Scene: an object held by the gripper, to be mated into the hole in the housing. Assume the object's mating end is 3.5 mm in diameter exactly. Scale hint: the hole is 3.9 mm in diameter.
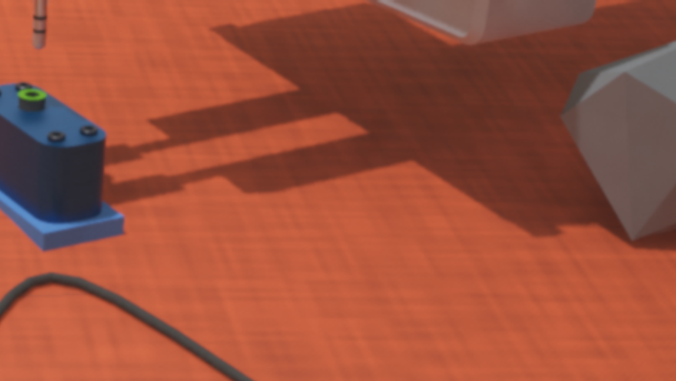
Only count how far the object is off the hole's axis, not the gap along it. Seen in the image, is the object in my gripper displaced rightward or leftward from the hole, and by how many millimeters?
Rightward, 1.2 mm
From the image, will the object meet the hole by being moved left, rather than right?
Yes
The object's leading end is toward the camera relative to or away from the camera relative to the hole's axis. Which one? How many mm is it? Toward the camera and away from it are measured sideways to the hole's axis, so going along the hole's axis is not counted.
2.1 mm away
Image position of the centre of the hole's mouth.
(32, 94)
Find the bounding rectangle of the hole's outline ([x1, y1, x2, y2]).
[24, 91, 39, 97]
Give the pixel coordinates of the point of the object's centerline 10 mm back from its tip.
(40, 9)
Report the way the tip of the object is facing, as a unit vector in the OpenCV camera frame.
[-0.02, 0.86, 0.51]
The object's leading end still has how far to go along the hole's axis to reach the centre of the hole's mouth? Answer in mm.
11.9 mm
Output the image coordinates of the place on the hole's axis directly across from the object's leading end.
(34, 50)
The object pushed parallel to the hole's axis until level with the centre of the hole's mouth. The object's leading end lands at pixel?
(37, 91)
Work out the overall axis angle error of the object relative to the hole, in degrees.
0
